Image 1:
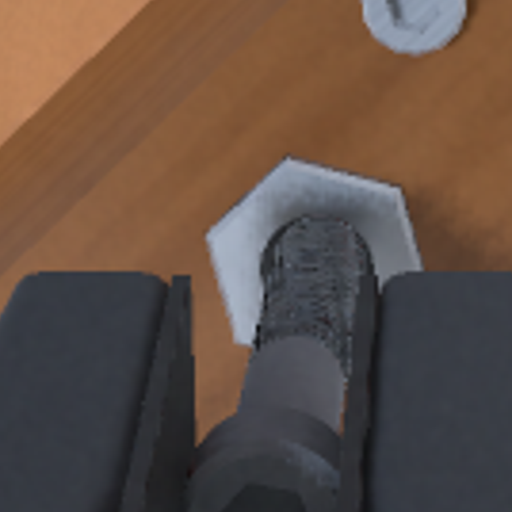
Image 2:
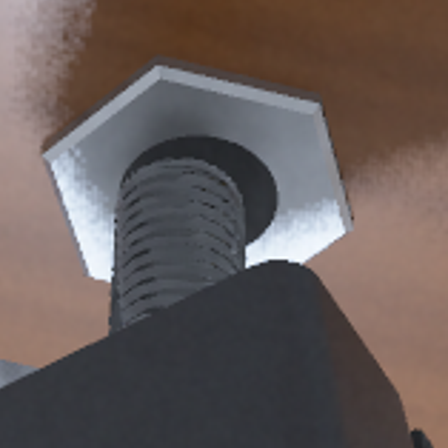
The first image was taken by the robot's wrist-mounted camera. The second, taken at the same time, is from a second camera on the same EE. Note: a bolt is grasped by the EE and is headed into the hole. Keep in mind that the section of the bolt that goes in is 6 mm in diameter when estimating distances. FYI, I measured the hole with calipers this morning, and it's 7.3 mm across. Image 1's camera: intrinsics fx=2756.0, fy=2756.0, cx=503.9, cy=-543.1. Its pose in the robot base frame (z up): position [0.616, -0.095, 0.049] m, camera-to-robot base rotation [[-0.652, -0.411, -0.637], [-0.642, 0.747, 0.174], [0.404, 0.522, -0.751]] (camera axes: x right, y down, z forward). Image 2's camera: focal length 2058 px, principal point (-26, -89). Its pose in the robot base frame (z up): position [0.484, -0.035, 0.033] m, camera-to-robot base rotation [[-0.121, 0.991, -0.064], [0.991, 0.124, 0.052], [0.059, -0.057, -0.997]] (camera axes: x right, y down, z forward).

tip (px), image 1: (320, 258)
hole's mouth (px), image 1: (317, 269)
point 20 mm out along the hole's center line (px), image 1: (289, 418)
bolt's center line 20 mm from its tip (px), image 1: (291, 402)
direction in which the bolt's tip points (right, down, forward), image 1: [0.02, -0.12, 0.99]
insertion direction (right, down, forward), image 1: [0.01, -0.13, 0.99]
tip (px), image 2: (180, 204)
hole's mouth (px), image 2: (198, 198)
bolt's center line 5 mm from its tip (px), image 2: (178, 278)
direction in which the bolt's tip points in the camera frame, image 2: [0.10, -0.53, 0.84]
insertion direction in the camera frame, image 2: [0.09, -0.52, 0.85]
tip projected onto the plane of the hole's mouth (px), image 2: (180, 201)
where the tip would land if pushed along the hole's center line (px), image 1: (320, 257)
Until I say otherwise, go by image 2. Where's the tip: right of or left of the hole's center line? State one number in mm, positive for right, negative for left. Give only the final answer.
-0.8
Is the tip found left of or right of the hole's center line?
left
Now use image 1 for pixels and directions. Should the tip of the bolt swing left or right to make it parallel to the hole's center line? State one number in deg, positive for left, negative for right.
0
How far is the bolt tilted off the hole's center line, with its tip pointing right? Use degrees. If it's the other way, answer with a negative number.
0
